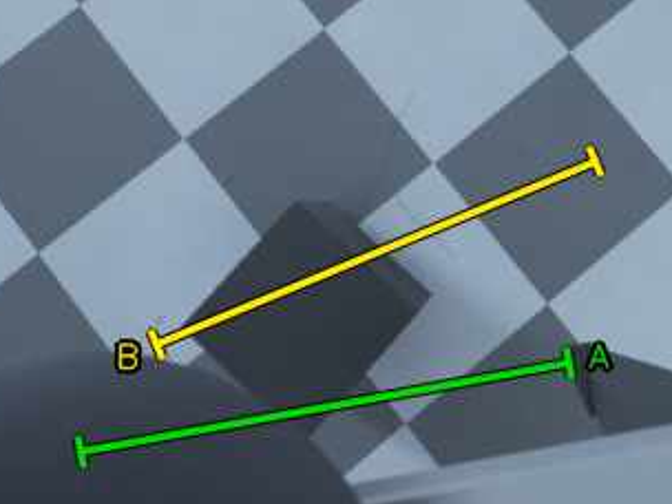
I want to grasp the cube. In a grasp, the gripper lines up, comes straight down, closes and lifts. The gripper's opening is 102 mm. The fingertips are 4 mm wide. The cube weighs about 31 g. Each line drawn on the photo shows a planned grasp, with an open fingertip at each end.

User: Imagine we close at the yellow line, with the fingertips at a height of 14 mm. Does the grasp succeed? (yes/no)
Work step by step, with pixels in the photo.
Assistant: Open fingertips: (156, 344) and (595, 161)
Way in: clear.
The fingers overlap it by 18 mm from their tips.
Width at the pads: 34 mm
Once gripped, the pads press on it about 10° from head-on.
Weight: about 31 g
Center of mass: (318, 309), 8 mm horizontally from the middle of where it's gripped
The pads can hold that.
Answer: yes
